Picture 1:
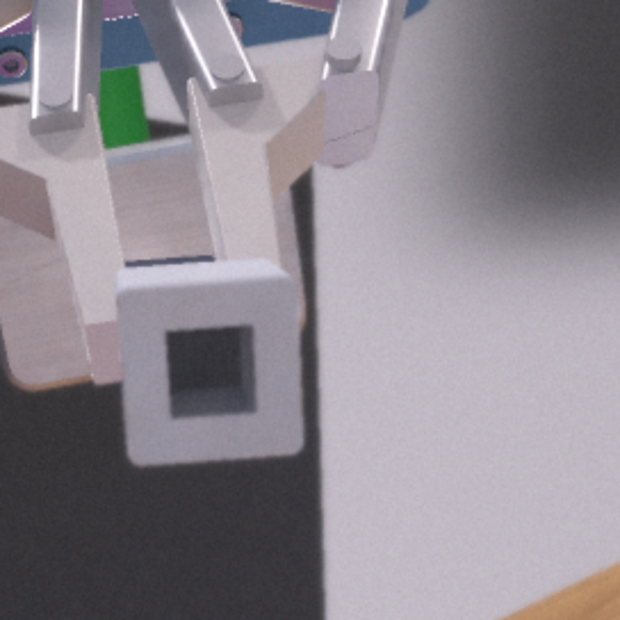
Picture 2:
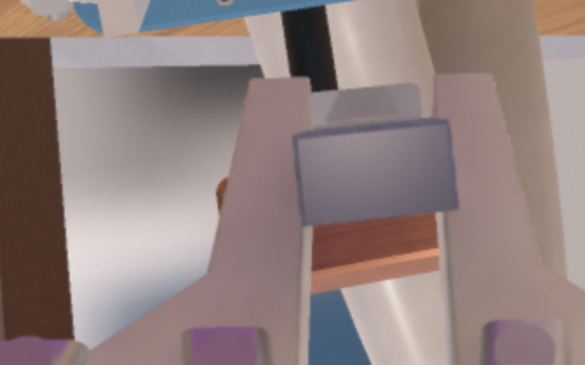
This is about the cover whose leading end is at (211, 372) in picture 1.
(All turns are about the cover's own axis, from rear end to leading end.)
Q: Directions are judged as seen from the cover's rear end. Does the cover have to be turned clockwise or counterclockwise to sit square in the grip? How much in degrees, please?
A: Clockwise, 5 degrees
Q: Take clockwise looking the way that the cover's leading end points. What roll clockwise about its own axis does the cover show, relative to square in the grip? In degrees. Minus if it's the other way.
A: -5
